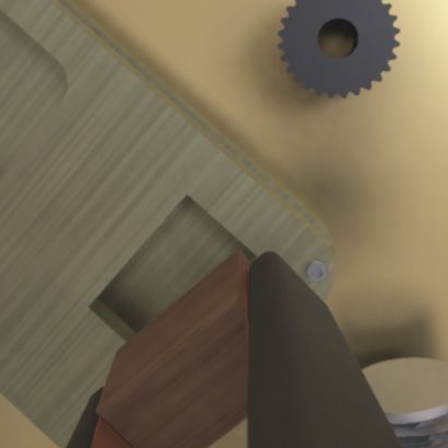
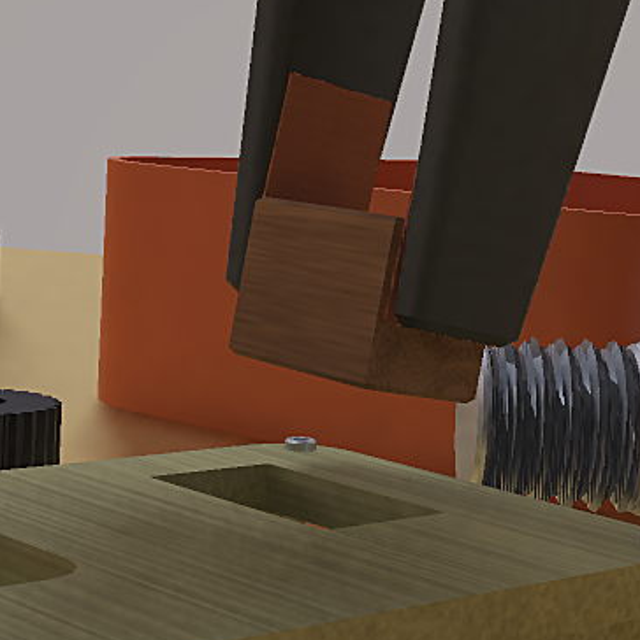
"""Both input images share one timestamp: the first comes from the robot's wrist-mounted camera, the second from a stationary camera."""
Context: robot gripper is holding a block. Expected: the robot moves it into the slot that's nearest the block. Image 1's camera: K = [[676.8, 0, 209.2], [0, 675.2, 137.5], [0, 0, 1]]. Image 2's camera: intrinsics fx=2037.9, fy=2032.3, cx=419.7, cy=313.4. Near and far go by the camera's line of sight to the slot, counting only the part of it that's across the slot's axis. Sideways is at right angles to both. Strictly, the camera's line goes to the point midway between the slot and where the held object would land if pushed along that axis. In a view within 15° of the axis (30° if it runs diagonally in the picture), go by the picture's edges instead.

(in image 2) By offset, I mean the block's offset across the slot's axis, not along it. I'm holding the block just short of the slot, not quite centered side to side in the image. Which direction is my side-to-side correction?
Leftward.
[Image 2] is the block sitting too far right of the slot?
yes
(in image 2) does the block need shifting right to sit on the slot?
no
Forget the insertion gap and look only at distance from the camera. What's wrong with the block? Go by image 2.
Too far from the camera.
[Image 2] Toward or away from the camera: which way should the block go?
Toward the camera
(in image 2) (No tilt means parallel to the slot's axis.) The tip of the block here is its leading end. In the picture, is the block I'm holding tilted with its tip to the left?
Yes
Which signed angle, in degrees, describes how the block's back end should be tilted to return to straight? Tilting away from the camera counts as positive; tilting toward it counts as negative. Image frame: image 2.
-5.2°
